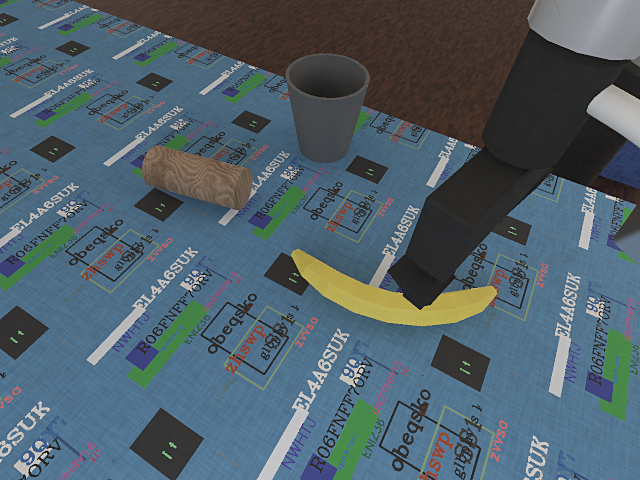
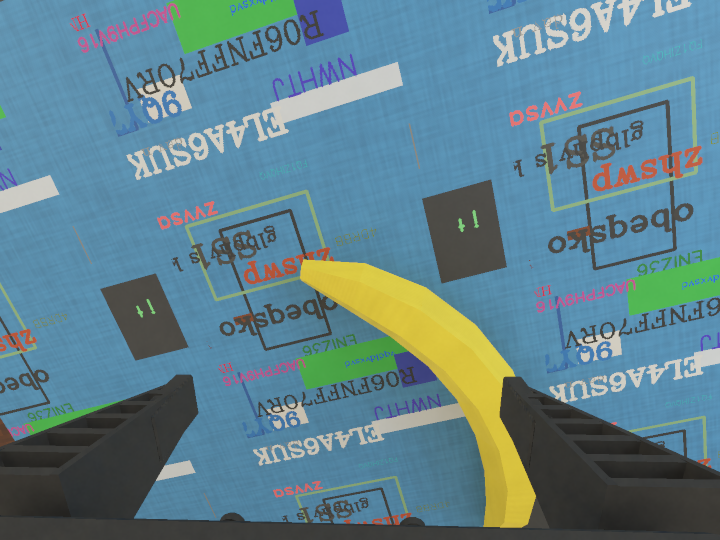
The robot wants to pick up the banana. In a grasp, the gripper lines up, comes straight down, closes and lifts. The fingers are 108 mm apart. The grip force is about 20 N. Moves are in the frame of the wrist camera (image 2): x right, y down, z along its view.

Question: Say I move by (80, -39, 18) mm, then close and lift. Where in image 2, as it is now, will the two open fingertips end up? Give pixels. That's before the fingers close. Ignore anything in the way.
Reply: (411, 283) and (681, 282)

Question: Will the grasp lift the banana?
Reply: No.
